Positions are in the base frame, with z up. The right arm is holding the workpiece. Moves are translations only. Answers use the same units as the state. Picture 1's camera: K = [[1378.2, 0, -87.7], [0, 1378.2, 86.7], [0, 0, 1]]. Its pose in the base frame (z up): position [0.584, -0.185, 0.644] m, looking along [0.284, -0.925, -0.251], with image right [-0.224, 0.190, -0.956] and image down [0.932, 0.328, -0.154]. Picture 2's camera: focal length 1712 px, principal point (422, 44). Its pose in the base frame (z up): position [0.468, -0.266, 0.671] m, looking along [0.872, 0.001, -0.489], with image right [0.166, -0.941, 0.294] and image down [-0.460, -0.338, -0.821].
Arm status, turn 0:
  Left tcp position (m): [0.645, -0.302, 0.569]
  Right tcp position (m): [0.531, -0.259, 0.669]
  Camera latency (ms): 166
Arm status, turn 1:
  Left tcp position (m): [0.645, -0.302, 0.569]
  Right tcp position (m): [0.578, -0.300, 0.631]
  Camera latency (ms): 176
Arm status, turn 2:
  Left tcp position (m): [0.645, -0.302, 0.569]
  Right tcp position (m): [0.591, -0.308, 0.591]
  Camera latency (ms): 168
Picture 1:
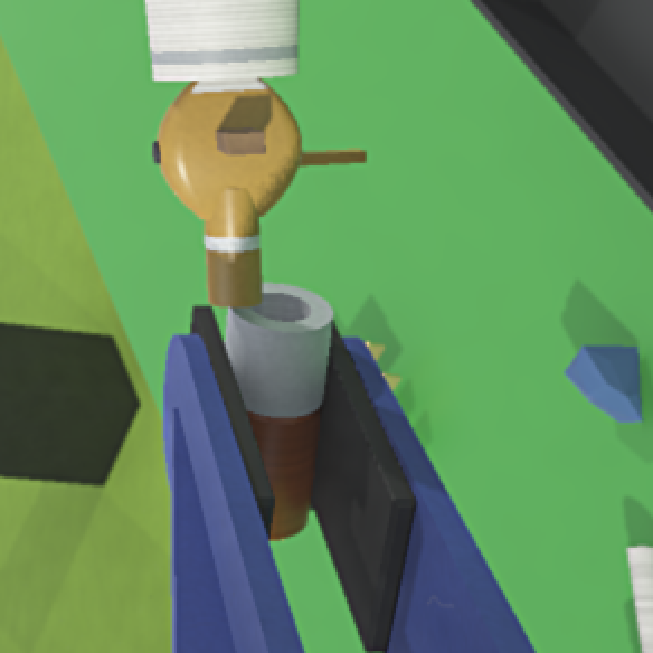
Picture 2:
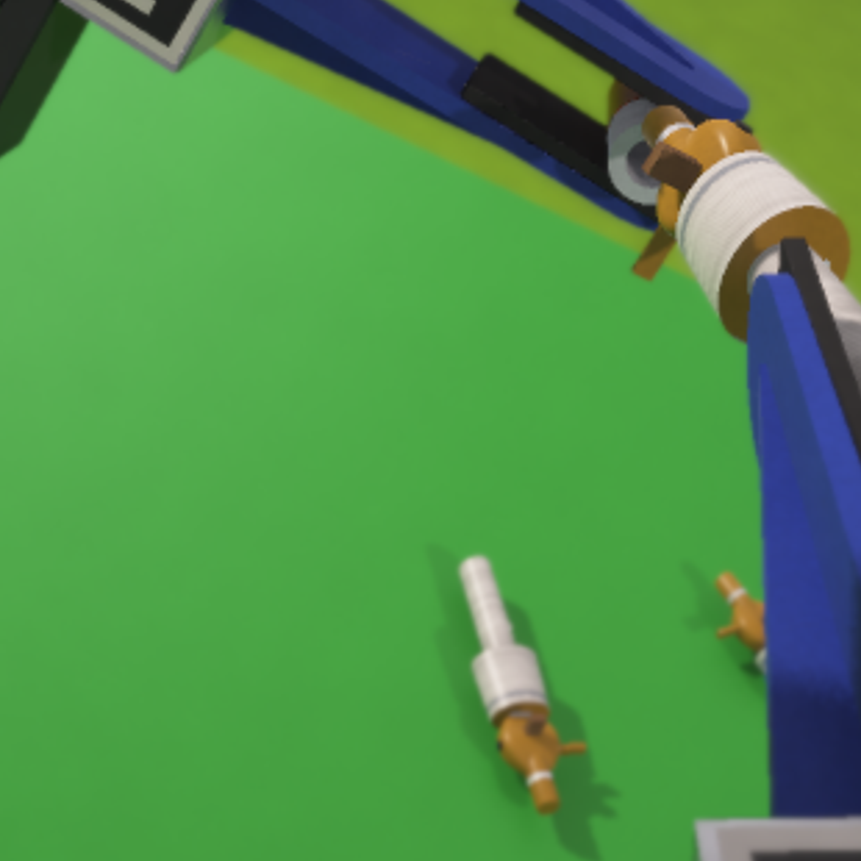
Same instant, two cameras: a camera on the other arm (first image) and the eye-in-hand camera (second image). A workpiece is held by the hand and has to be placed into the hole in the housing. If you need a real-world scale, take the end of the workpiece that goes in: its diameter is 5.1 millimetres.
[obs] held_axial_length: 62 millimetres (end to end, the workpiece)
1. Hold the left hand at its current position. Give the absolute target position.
[0.645, -0.302, 0.569]

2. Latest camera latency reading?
168 ms
